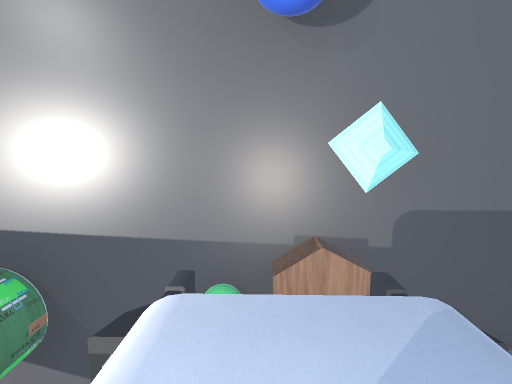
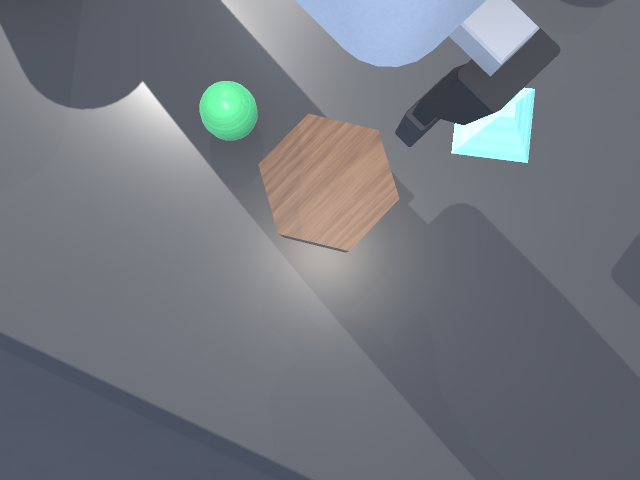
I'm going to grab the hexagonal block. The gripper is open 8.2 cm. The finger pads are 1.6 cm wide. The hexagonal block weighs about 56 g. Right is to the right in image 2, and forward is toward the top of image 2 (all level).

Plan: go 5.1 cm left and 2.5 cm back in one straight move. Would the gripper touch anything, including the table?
No
